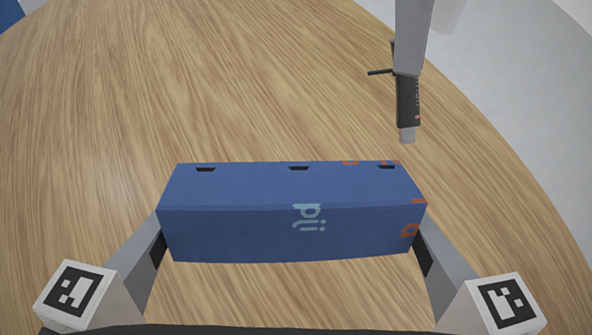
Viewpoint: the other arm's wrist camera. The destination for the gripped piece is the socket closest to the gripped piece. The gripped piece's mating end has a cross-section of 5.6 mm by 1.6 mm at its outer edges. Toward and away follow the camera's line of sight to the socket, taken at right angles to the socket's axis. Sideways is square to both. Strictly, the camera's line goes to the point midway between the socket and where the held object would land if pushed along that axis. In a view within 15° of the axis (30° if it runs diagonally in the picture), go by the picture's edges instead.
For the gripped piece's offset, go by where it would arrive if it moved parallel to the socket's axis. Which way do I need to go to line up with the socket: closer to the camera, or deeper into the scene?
Closer to the camera.
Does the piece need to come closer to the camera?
Yes.
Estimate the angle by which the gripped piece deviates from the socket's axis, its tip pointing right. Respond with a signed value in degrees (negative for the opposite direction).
+12
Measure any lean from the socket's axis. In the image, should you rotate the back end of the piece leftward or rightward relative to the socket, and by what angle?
Rightward, 12°
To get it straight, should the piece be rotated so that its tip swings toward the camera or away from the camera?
Toward the camera
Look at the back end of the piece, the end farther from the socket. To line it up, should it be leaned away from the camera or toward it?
Away
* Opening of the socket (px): (386, 166)
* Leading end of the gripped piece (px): (408, 142)
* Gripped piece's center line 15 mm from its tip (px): (407, 97)
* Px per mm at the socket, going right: 3.1
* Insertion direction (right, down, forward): [-0.04, 0.84, 0.53]
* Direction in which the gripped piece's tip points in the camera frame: [0.22, 0.78, 0.58]
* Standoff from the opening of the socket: 9 mm
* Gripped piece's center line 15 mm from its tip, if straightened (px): (418, 96)
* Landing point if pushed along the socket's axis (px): (402, 167)
